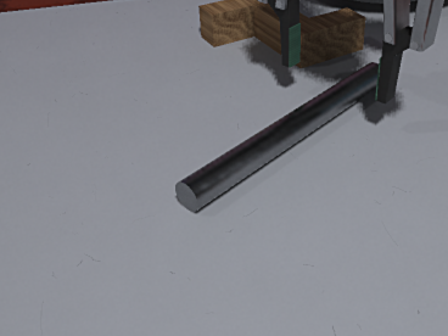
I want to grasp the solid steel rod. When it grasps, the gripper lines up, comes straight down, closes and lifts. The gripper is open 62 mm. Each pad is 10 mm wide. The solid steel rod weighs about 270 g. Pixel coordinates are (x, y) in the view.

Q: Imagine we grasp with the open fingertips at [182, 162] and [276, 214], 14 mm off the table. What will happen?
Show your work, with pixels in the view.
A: Way in: clear.
The fingers overlap it by 3 mm from their tips.
They only catch its edge, so the first finger pushes it aside.
Answer: A finger catches its edge, and pushes it aside.
